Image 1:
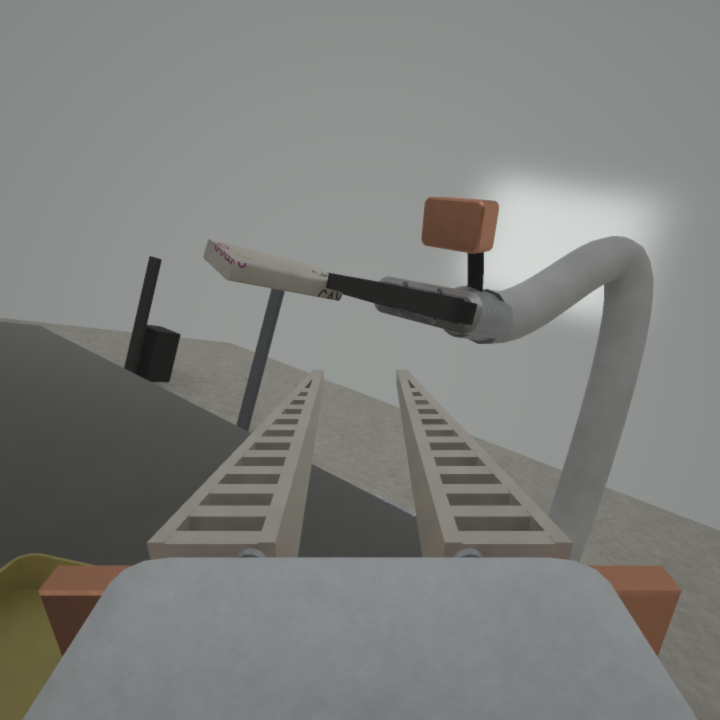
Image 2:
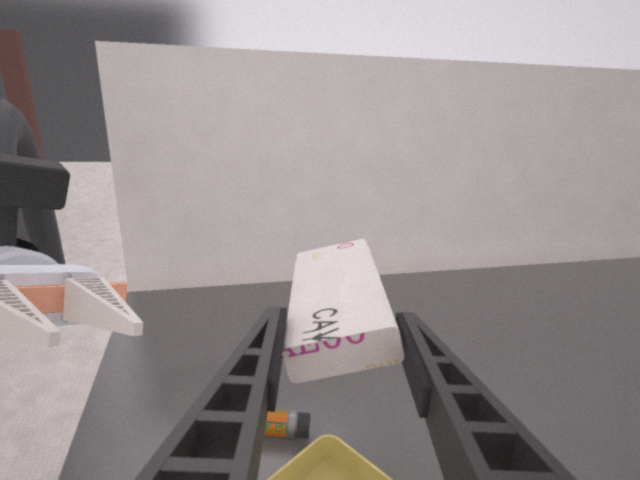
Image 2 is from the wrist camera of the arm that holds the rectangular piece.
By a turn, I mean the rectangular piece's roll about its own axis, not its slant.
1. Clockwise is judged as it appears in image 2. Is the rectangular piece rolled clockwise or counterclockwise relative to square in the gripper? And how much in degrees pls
counterclockwise, 16 deg

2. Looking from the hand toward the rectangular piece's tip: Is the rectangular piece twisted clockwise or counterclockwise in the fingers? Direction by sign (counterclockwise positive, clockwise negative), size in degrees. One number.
16

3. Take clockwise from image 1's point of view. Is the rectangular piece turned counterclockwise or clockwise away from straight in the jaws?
clockwise

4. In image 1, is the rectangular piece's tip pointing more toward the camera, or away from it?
toward

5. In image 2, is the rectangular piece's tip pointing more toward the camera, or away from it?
away

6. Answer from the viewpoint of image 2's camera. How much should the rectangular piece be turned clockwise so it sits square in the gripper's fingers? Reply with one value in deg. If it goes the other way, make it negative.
16
